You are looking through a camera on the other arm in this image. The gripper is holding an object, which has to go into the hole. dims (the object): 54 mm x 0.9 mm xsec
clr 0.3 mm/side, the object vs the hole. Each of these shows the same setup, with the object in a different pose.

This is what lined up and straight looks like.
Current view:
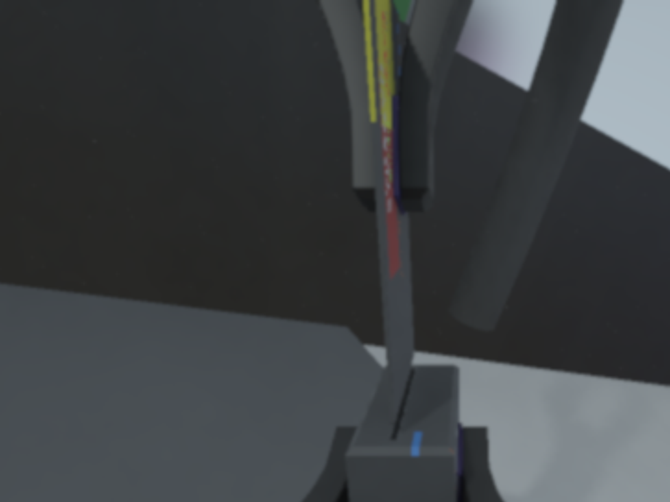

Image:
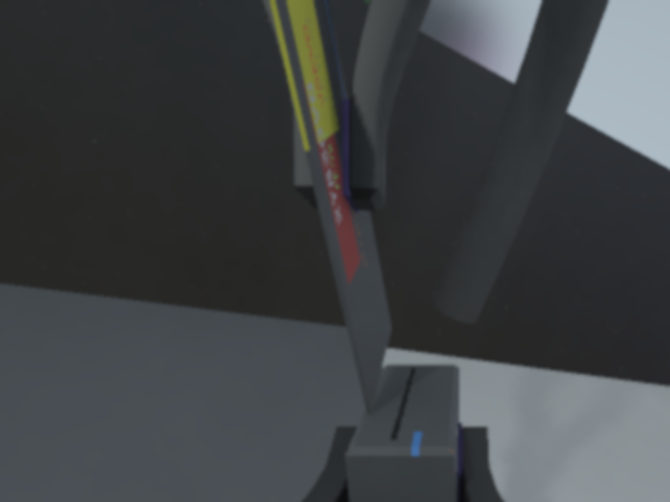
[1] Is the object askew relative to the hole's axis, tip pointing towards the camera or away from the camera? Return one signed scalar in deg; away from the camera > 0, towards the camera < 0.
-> 8
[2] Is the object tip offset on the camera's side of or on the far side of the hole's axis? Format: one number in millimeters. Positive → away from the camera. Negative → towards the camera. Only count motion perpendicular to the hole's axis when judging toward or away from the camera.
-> 15
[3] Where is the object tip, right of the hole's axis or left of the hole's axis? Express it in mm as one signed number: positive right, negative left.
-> -6
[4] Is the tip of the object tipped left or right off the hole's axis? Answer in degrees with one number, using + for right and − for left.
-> 7
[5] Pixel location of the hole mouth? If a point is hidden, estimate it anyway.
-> (404, 398)

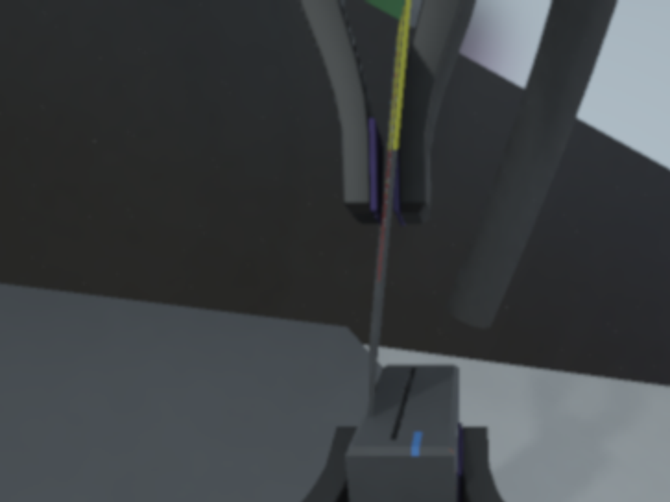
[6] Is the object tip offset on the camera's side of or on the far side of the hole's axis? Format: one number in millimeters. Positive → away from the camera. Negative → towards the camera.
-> 14
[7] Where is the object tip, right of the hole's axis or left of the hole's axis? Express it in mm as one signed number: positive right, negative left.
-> -9
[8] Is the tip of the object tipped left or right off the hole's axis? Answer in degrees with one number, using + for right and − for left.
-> -9
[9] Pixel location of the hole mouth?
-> (404, 398)

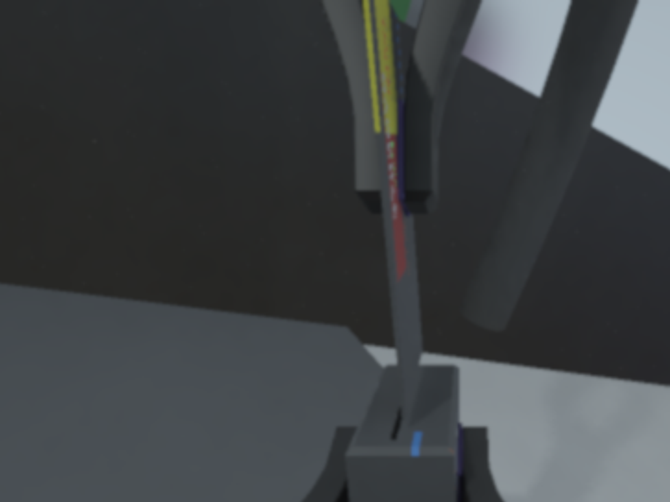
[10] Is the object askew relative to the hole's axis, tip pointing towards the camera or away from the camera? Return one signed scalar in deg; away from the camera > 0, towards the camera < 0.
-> 1
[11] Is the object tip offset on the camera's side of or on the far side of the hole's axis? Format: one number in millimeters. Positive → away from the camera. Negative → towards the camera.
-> 5
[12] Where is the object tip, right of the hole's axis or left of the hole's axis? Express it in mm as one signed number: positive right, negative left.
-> 3
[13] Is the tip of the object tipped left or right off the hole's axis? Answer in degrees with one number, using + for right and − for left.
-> 2
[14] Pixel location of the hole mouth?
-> (404, 398)

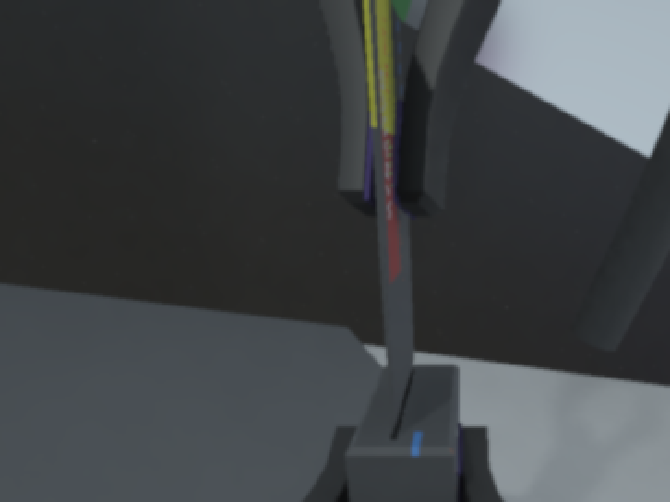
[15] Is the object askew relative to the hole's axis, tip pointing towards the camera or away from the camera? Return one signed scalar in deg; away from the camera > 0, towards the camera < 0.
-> 0
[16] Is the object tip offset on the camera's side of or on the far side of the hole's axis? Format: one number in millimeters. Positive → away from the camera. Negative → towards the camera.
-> 0
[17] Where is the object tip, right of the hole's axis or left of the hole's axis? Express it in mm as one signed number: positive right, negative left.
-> 0
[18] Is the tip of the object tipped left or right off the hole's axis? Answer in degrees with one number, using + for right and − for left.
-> 0
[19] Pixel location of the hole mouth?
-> (404, 398)

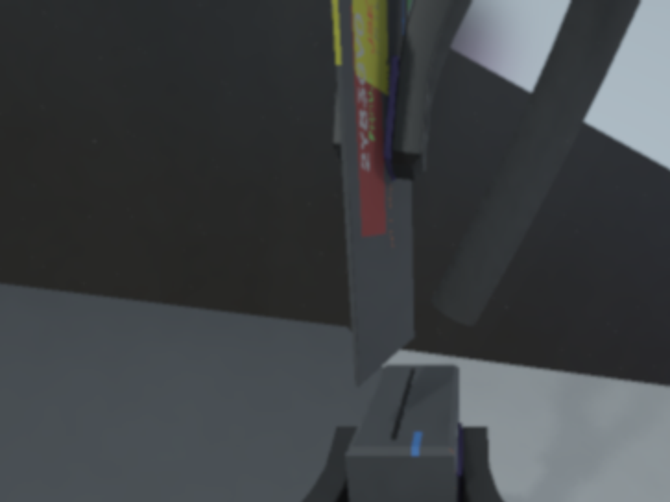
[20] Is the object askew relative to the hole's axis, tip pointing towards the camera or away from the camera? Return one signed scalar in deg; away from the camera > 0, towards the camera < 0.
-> -3
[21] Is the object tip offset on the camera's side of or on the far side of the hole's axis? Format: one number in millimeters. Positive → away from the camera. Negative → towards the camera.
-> -1
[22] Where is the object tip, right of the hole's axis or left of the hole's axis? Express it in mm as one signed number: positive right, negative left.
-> -3
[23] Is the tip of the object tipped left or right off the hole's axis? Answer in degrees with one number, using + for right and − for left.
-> -1
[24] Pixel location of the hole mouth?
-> (404, 398)

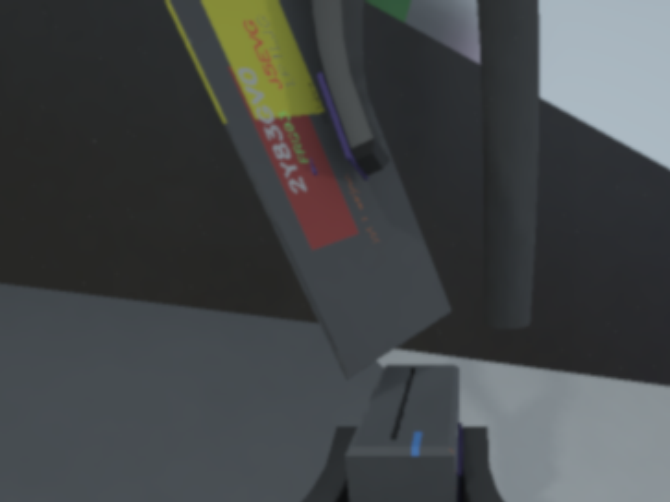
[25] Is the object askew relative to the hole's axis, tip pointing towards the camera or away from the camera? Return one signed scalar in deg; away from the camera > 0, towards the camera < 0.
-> -6
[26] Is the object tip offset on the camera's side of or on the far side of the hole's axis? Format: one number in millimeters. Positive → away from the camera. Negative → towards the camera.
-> 14
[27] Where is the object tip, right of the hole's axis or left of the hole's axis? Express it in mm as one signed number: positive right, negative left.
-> 1
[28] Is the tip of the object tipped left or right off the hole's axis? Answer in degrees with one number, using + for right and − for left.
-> 21
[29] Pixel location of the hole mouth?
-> (404, 398)
